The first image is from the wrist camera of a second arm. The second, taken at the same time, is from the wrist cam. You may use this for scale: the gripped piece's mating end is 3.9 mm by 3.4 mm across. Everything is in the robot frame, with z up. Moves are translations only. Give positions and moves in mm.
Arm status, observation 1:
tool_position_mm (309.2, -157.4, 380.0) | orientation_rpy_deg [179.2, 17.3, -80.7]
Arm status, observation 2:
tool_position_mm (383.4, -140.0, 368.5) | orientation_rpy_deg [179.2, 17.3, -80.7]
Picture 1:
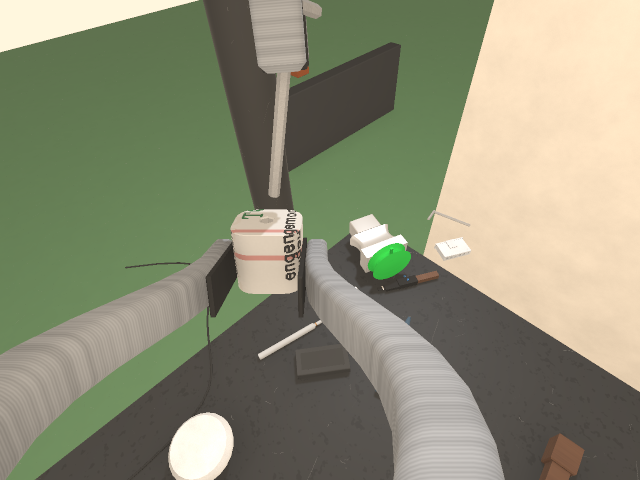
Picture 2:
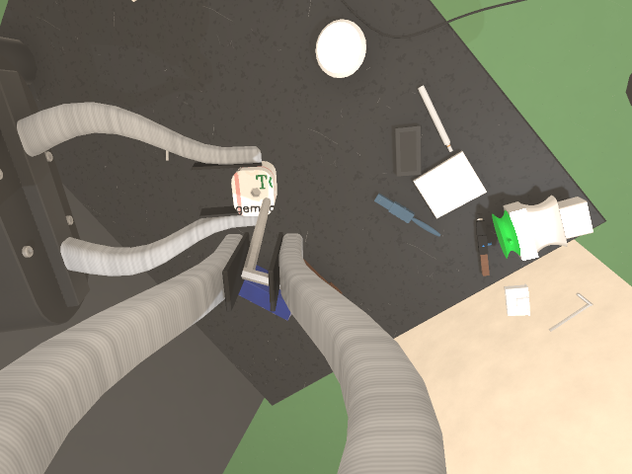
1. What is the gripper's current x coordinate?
383.4 mm
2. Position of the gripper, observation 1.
(309.2, -157.4, 380.0)
